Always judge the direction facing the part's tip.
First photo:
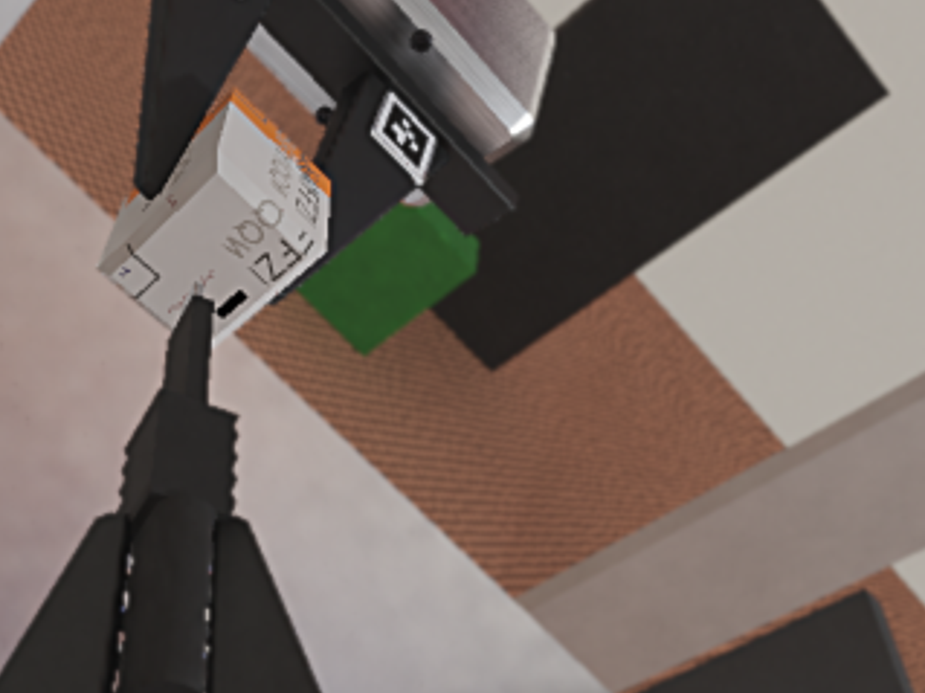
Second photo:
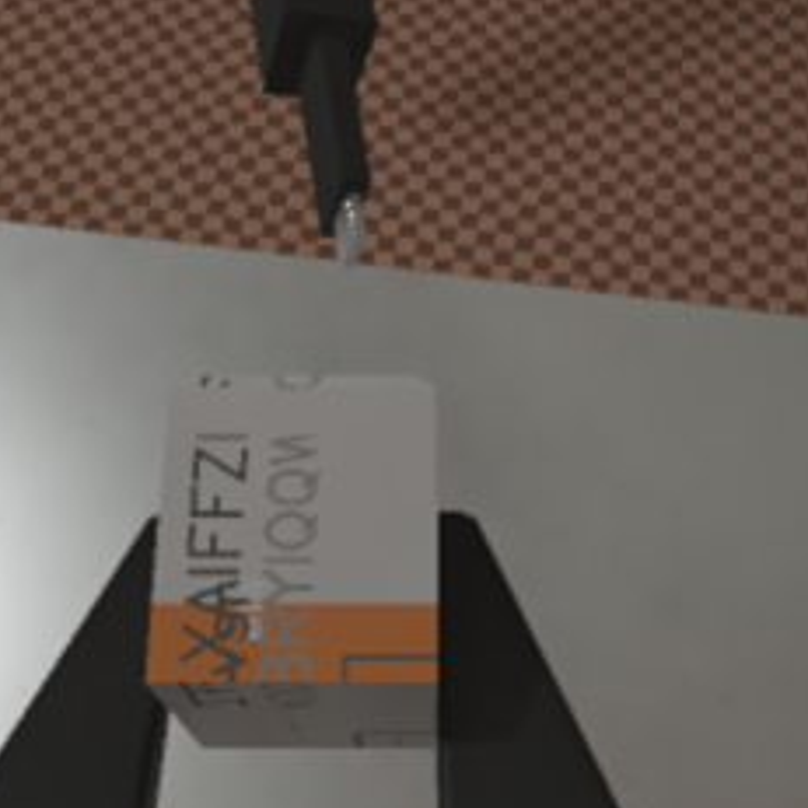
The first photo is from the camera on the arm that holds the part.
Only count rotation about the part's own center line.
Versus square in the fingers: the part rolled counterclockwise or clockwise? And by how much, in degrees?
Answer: 25° counterclockwise
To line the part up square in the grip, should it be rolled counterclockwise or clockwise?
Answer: Clockwise
